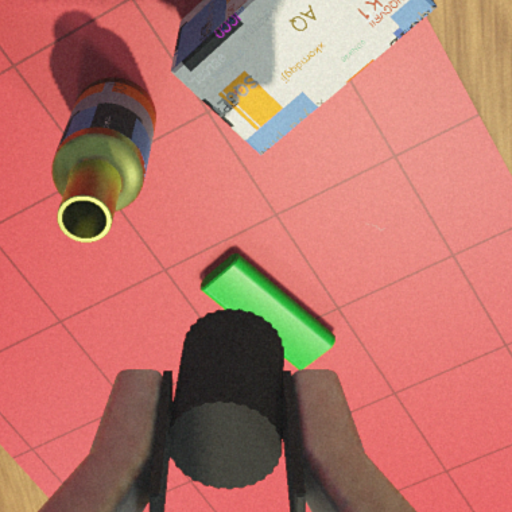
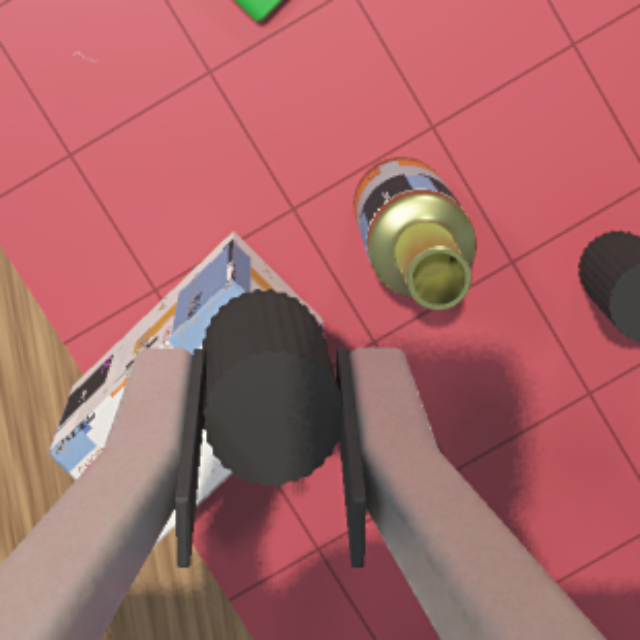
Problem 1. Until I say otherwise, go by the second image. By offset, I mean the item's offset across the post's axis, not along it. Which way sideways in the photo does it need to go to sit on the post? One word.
right

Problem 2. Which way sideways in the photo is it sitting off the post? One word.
left

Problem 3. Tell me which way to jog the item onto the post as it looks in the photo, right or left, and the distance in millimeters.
Right, 35.2 millimeters

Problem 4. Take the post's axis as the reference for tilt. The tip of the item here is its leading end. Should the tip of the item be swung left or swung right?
It should be swung right.

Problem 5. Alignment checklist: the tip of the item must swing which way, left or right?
right

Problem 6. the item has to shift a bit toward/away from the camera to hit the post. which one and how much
away, 12.9 mm

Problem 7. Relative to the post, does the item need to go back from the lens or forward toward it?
Back from the lens, 12.9 mm.

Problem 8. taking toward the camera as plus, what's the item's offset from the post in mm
+12.9 mm
